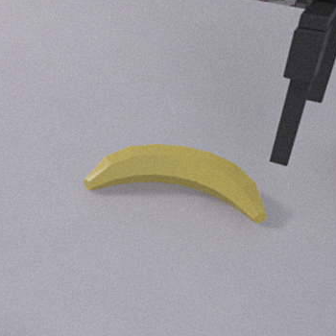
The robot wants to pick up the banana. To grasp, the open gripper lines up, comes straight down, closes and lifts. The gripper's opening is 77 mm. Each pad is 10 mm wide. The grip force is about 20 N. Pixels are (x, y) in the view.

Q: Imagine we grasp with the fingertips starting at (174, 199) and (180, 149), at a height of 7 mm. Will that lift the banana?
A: Yes.
